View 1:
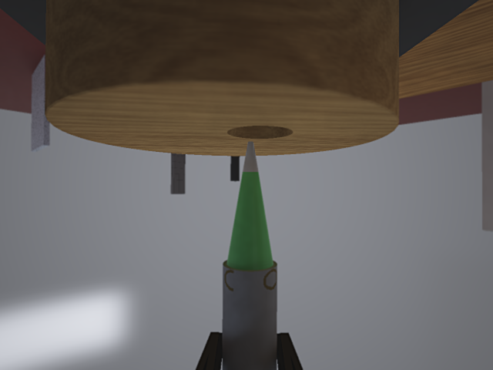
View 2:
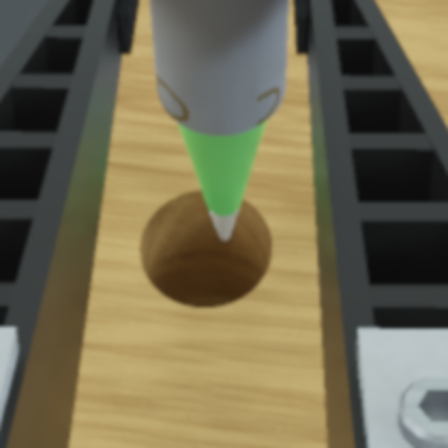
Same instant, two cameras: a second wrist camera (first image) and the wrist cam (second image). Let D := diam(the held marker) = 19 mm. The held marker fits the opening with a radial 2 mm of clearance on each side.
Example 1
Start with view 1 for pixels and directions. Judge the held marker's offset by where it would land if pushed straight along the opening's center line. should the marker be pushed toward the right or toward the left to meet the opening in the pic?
toward the right
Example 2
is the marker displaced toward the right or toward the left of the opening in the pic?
toward the left
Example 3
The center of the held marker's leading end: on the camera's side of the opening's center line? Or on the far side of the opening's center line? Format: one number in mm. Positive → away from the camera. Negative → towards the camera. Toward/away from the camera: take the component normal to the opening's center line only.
0.4
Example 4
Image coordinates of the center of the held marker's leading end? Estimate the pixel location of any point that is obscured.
x=250, y=141
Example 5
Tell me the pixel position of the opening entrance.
x=259, y=133
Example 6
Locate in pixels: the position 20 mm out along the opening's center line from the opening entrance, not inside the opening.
x=259, y=190
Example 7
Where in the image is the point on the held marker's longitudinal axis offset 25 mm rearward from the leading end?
x=250, y=213
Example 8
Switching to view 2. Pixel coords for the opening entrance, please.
x=206, y=246
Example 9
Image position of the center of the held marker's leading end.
x=224, y=235
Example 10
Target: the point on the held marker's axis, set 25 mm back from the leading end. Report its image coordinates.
x=222, y=150
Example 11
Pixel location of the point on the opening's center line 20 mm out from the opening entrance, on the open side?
x=203, y=182
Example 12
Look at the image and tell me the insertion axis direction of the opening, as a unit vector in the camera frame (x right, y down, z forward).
[-0.01, 0.69, 0.73]
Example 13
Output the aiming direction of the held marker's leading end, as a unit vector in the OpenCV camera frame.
[-0.01, 0.69, 0.73]
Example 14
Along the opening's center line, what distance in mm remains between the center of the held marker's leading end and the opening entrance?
3.0 mm
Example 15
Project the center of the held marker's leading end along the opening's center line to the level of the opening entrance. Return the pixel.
x=224, y=244
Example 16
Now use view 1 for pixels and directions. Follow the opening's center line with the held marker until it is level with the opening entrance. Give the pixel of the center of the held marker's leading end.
x=250, y=133
